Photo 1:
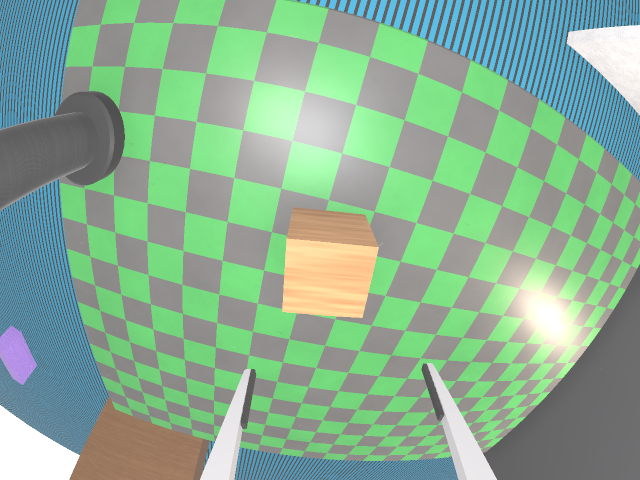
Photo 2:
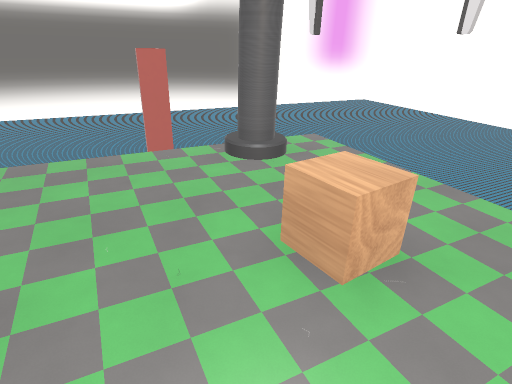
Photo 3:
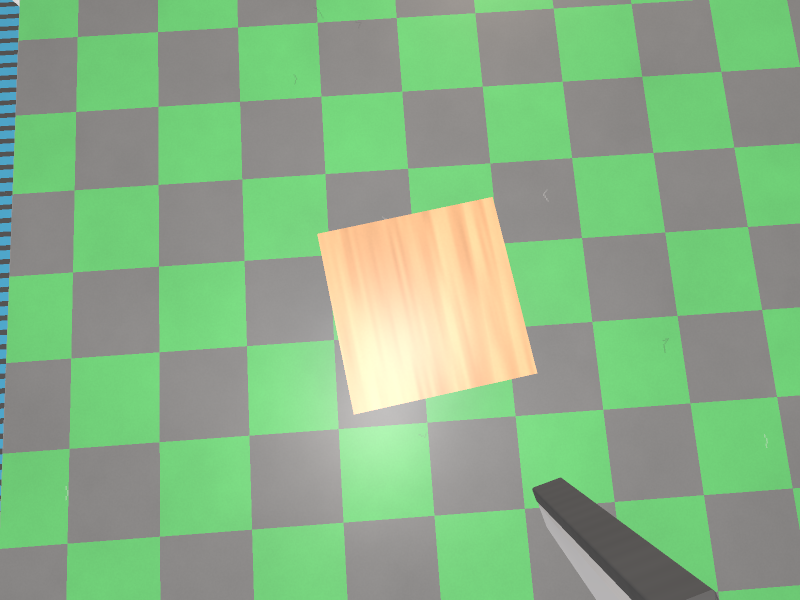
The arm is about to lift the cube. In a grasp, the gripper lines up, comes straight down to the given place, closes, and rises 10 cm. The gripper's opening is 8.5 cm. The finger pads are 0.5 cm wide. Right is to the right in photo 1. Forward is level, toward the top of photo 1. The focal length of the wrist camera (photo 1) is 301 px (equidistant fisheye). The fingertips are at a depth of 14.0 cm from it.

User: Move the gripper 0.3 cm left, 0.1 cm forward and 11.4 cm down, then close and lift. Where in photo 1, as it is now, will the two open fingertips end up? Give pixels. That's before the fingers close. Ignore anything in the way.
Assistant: [275, 260] and [379, 259]

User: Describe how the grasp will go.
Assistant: It's held firmly, and lifts cleanly.

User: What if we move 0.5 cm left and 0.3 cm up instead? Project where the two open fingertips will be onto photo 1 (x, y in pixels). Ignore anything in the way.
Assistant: [246, 375] and [415, 371]

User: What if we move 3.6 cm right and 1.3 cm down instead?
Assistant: [326, 354] and [472, 342]

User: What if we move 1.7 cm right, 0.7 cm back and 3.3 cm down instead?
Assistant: [294, 337] and [431, 331]

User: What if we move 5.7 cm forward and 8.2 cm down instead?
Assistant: [267, 207] and [399, 206]

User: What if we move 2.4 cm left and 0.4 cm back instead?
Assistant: [213, 373] and [376, 374]

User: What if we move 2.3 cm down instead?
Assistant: [261, 340] and [411, 336]

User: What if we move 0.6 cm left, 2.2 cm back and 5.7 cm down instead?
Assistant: [263, 329] and [385, 326]

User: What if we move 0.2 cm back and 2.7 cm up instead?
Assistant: [248, 418] and [434, 410]
